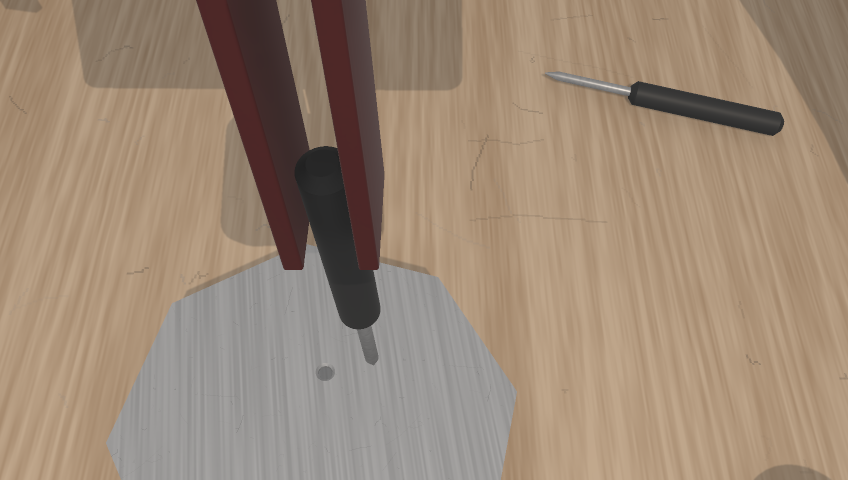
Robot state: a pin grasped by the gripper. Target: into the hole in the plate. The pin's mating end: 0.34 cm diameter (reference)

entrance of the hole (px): (325, 371)
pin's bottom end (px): (373, 364)
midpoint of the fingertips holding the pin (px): (336, 220)
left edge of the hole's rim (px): (318, 372)
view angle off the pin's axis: 20 degrees
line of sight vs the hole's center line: 23 degrees
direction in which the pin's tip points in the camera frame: [0.02, 0.48, 0.88]
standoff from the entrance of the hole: 7.7 mm
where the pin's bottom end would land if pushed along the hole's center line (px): (372, 376)
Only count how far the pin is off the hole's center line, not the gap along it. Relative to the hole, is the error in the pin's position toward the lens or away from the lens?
Toward the lens
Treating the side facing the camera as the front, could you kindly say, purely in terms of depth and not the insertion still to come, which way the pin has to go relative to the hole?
Toward the back
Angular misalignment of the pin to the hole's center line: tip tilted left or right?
right
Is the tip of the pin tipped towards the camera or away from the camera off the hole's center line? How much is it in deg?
3 degrees away
